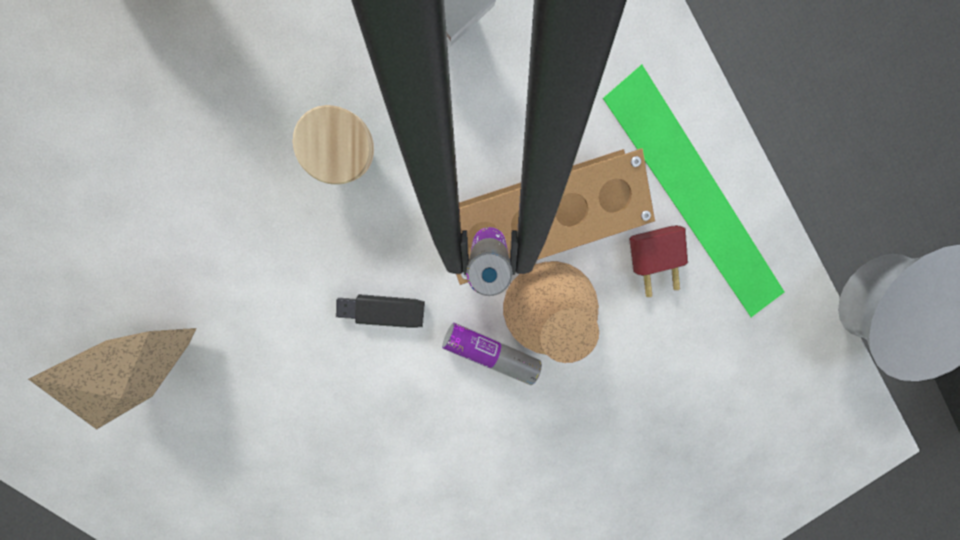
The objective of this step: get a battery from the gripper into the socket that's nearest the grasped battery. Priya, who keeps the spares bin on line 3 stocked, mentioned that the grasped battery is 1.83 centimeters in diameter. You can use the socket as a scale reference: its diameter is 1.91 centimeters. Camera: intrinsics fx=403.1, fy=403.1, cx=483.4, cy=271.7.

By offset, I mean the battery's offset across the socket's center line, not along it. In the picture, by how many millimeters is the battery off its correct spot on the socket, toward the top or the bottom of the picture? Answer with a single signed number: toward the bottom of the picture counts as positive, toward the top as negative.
+2 mm
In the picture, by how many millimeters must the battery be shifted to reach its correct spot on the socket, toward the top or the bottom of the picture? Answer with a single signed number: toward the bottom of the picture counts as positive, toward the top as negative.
-2 mm
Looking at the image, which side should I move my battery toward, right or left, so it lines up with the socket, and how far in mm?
Left, 2 mm
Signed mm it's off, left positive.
-2 mm
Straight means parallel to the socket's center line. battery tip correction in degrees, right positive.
-6
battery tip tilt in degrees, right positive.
6
